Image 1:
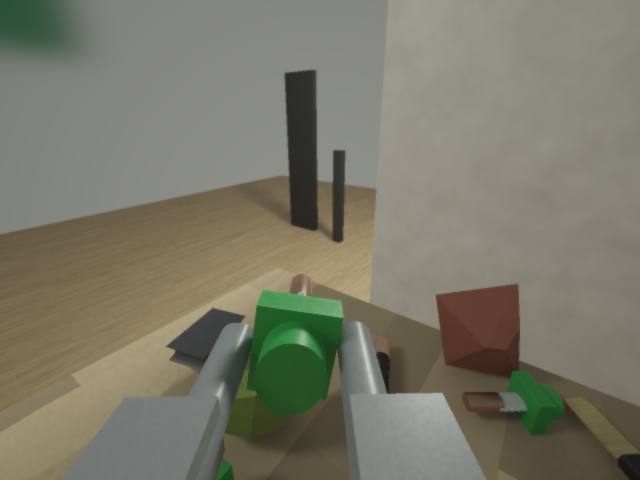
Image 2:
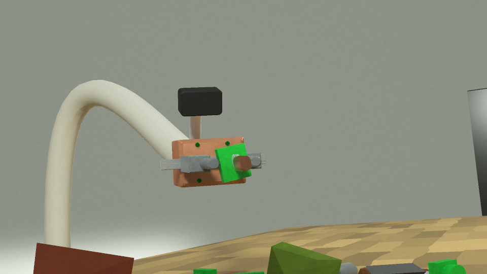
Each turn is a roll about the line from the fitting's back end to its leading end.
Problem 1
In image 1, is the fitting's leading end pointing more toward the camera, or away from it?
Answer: Away
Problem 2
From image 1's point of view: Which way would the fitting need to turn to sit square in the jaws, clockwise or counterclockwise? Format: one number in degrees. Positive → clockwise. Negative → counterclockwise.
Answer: -10
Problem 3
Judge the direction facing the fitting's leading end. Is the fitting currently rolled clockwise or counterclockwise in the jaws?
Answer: Counterclockwise
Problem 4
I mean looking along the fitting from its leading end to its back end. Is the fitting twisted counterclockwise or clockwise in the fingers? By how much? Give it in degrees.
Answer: Counterclockwise, 10 degrees
